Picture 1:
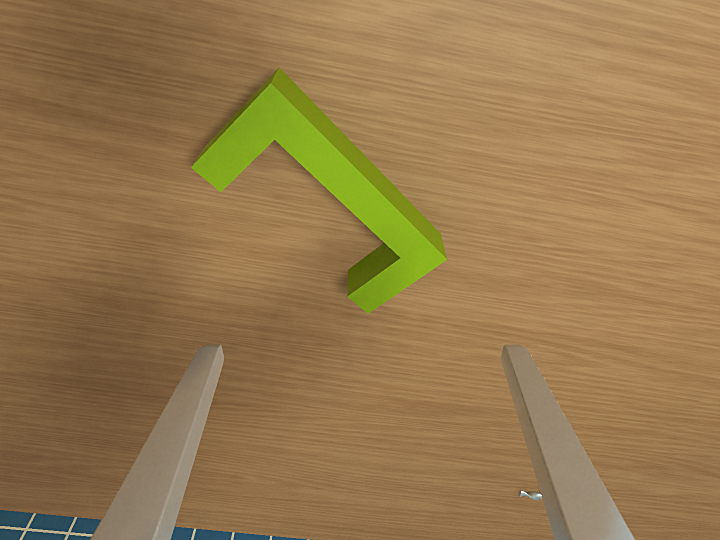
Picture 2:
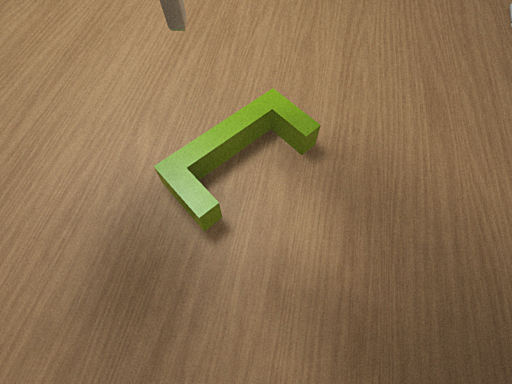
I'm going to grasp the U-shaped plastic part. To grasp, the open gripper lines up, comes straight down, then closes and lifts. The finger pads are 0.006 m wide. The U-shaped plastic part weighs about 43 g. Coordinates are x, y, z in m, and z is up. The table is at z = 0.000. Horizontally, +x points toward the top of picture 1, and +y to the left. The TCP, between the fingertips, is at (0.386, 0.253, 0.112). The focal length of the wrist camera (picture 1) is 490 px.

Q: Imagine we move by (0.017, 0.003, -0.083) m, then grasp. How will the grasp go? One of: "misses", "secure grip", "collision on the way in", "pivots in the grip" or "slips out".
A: misses

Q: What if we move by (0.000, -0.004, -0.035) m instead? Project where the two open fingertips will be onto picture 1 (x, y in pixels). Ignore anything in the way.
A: (264, 264) and (488, 264)

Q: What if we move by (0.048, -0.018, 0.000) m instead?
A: (280, 157) and (653, 157)

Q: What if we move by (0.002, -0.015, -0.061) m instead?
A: (310, 215) and (506, 215)

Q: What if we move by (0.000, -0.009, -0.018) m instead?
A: (272, 300) and (520, 300)

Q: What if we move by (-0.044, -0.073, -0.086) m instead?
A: (455, 277) and (608, 277)

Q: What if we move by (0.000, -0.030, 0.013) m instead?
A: (351, 398) and (660, 398)
